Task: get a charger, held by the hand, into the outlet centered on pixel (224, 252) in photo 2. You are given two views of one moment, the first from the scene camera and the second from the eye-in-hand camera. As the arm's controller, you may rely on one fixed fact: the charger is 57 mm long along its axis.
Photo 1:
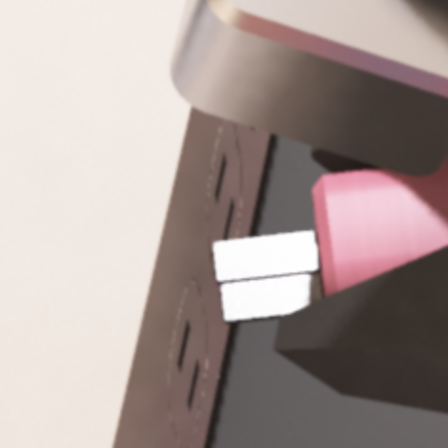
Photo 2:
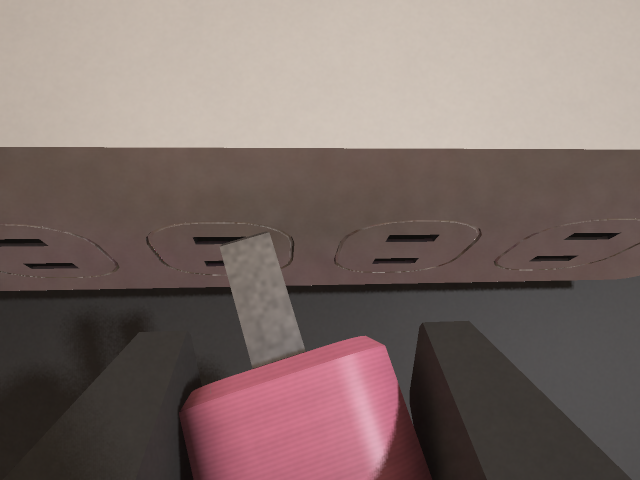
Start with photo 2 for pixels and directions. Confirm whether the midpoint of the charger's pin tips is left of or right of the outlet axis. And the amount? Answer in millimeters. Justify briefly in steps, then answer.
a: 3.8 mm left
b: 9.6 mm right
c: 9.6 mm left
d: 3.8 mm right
Tip at [250, 252], outlet at [224, 252]
Gap along the axis ≈ 5.6 mm
Pushed straight in, it lands at [250, 214]
Its miss has a component of 24.7 px right
Scale that way ≈ 6.52 px/mm
Offset = 24.7 / 6.52 = 3.8 mm
Answer: d
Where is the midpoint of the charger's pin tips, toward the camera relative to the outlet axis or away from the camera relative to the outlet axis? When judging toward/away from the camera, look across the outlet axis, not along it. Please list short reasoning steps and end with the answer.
Photo 2: tip at [250, 252], outlet at [224, 252]
Photo 1: tip at [217, 284], outlet at [188, 366]
Let g be the gap along the axis, d the offset away from photo 2's camera, and s the offset to the right in photo 2
s ≈ 3.8 mm
In photo 2 it looks -0.1 mm out along the axis: 0.95 g + 0.3 d - 0.01 s = -0.1
In photo 1 it looks -12.7 mm across the axis (down is positive): 0.55 d - 0.84 s = -12.7
Solving: g = 5.4 mm, d = -17.3 mm
Answer: toward
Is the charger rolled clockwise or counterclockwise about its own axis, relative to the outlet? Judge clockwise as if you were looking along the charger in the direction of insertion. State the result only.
counterclockwise
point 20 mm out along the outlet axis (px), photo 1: [313, 380]
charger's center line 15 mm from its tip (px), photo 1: [316, 273]
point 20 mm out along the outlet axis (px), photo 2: [221, 373]
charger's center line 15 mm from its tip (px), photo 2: [281, 360]
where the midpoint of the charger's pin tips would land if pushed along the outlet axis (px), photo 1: [181, 280]
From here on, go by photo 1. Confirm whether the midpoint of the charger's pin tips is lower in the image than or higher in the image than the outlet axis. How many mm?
13.0 mm higher
